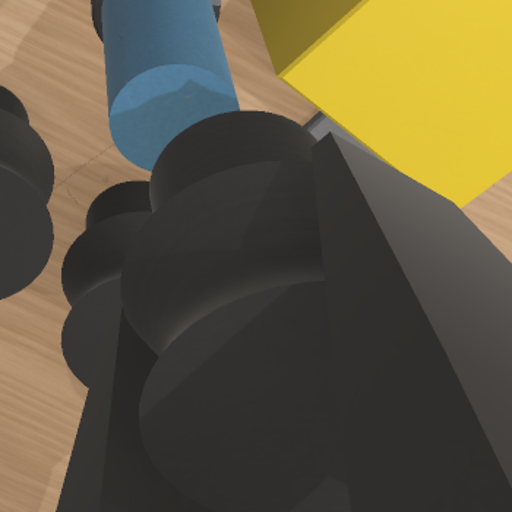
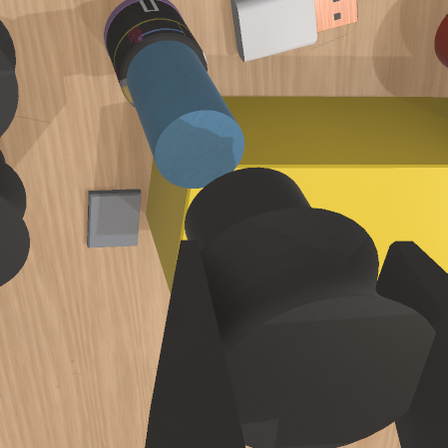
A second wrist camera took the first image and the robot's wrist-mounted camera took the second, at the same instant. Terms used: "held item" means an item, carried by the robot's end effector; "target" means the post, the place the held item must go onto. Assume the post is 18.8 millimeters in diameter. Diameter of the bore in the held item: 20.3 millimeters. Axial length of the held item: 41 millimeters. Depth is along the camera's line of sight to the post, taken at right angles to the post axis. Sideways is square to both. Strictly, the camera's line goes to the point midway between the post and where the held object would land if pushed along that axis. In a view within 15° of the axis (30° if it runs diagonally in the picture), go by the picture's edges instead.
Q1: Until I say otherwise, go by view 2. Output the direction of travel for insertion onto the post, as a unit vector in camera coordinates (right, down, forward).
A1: [-0.05, -0.52, 0.85]
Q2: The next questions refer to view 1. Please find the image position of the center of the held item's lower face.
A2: (237, 184)
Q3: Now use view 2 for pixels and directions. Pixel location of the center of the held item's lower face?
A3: (243, 216)
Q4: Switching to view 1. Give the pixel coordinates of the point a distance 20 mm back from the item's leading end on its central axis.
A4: (268, 281)
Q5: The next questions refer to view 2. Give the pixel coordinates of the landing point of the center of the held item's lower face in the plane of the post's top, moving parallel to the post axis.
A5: (219, 169)
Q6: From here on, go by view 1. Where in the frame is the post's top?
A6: (174, 121)
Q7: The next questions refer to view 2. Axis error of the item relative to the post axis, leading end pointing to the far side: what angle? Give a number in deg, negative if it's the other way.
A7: -3
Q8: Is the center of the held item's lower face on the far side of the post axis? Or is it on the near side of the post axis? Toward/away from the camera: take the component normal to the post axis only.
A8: Far side
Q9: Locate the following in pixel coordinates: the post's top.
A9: (199, 150)
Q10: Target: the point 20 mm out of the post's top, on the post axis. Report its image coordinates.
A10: (224, 203)
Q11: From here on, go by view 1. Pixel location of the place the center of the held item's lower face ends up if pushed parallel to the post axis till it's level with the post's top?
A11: (221, 116)
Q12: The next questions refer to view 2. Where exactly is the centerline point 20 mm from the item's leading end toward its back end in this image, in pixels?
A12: (277, 287)
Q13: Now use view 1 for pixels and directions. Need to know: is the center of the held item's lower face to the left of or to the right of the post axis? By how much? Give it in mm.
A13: 6.7 mm right
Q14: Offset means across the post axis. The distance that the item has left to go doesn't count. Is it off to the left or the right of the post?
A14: right
